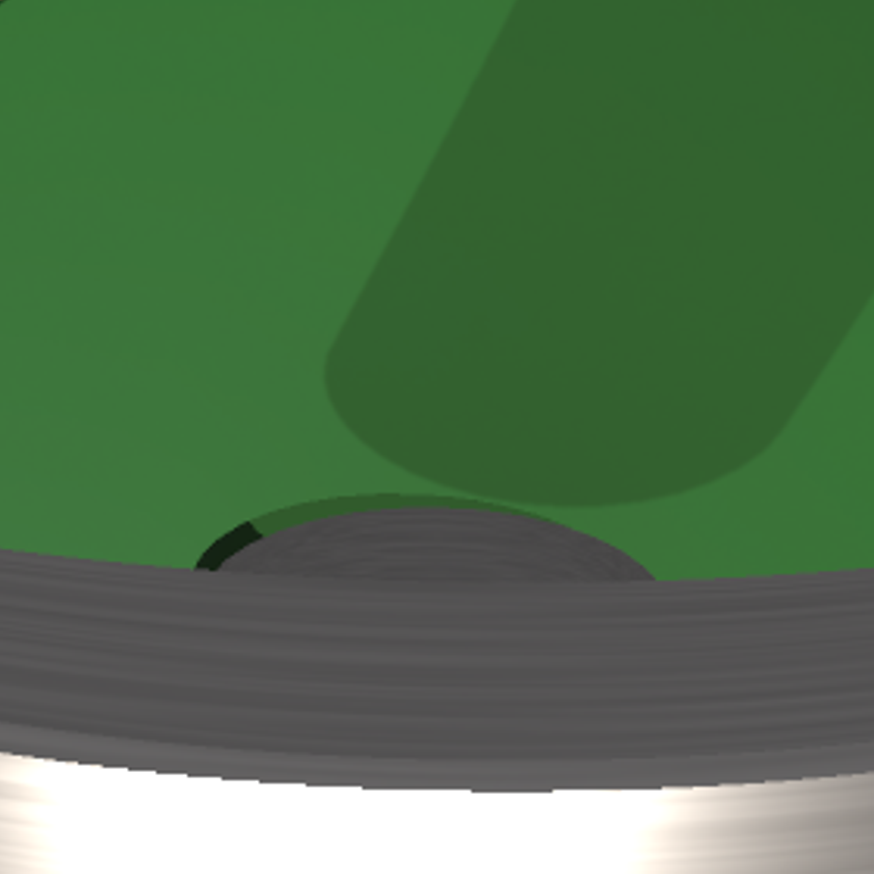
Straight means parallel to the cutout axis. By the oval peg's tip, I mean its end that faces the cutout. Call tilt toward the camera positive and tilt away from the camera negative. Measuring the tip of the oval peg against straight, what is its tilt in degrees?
-2°
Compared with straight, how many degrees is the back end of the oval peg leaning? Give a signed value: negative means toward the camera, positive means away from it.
-2°
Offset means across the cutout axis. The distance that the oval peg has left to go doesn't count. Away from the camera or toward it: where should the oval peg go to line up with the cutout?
Away from it
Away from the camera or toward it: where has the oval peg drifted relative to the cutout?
Toward it
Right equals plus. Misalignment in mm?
2 mm
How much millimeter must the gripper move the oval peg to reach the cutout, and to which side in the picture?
2 mm to the left
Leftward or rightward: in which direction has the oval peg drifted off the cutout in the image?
Rightward
